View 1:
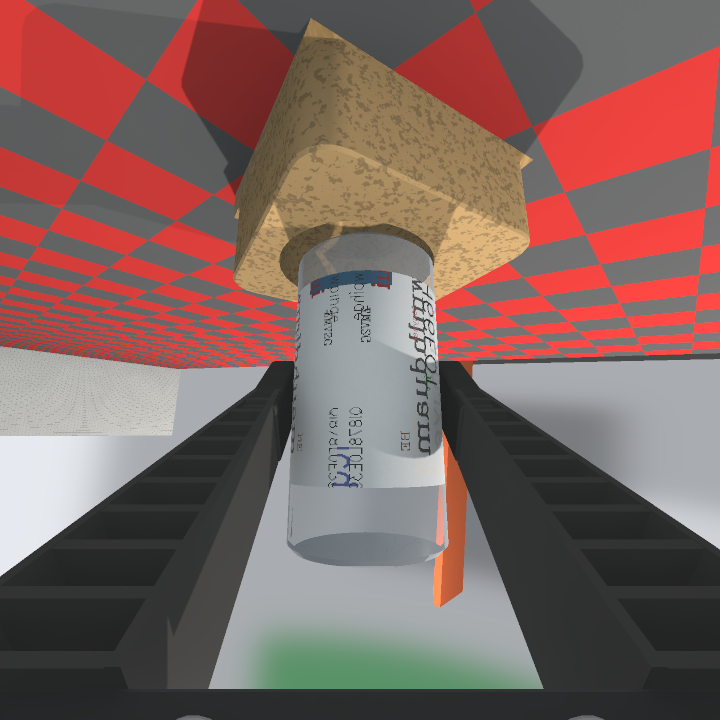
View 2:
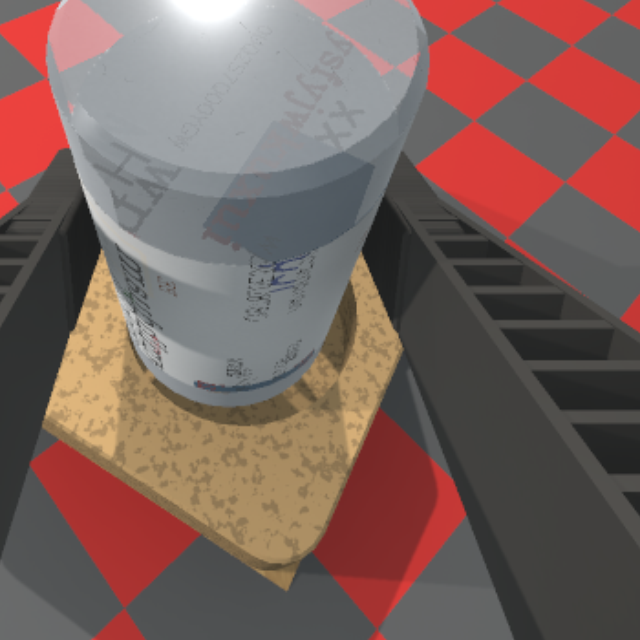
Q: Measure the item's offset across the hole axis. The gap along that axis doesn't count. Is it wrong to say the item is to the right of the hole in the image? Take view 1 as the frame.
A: No
